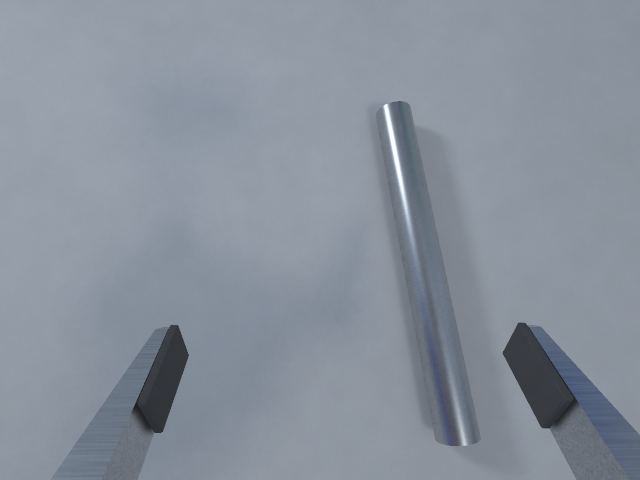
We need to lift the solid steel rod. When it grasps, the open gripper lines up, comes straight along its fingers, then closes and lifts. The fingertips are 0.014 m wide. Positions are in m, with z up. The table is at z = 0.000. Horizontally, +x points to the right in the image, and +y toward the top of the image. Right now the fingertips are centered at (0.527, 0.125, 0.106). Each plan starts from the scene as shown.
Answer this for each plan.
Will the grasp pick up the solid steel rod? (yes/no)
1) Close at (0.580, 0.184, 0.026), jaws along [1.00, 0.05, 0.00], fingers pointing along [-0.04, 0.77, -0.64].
no
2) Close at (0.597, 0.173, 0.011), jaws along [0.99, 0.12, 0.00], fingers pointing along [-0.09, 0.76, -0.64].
yes
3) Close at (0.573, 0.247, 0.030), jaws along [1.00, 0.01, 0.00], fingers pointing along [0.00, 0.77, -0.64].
no
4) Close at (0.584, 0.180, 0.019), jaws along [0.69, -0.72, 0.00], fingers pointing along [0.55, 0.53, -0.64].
no
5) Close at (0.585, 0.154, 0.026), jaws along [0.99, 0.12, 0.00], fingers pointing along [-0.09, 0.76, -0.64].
no
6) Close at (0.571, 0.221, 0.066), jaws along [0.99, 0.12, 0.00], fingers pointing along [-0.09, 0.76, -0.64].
no
